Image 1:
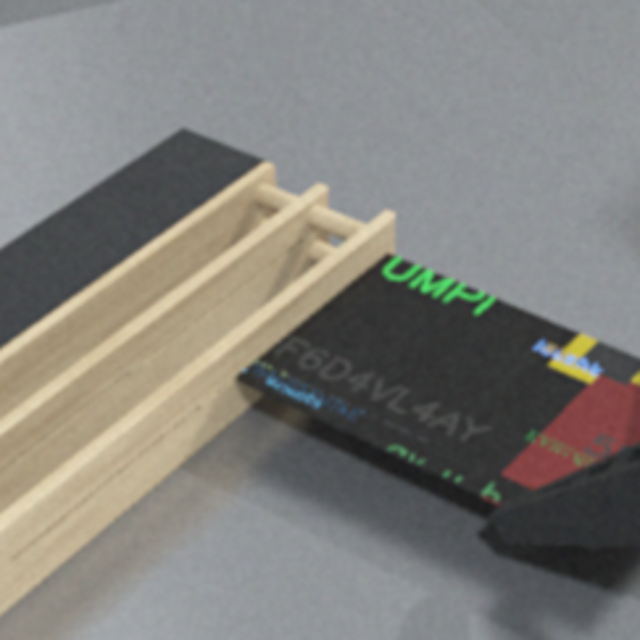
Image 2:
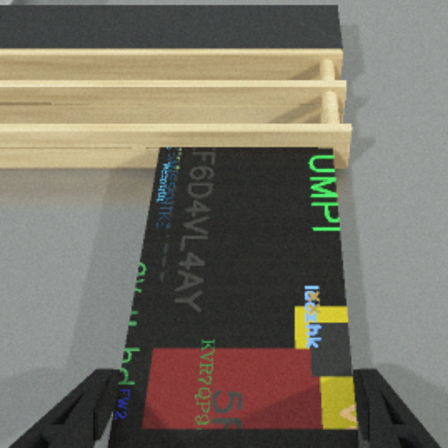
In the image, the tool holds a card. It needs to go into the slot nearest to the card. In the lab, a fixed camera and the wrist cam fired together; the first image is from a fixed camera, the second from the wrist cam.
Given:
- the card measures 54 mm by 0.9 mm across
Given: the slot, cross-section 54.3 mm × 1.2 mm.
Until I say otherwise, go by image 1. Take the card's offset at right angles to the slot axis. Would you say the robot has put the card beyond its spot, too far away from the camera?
Yes
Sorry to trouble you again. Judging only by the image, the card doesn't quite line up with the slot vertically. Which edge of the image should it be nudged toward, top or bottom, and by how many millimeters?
Bottom, 5 mm
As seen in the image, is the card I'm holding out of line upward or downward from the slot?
upward
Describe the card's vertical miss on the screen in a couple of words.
Too far up
